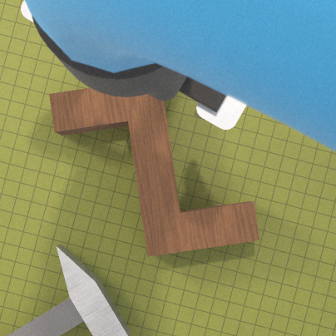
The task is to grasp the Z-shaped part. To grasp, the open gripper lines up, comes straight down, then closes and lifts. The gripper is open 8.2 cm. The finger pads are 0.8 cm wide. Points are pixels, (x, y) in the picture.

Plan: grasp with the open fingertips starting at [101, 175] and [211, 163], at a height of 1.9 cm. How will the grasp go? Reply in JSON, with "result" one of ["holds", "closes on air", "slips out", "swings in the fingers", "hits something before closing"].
{"result": "holds"}
